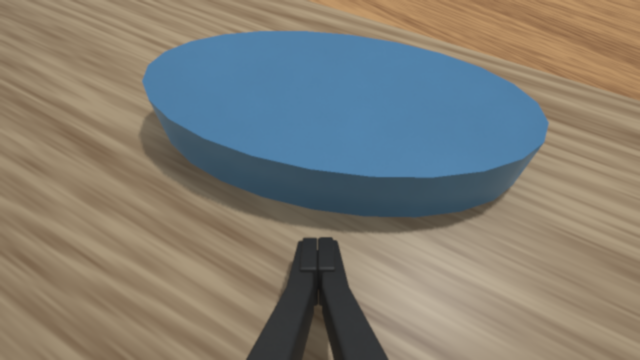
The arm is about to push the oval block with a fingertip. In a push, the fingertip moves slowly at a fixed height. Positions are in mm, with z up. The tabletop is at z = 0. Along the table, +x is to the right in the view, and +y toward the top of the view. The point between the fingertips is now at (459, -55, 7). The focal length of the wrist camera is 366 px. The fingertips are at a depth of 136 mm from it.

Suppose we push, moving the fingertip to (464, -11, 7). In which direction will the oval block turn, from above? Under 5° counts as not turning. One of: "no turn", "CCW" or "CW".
no turn

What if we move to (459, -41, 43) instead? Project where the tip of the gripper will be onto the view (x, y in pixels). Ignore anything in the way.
(316, 164)

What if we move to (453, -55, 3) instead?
(300, 258)
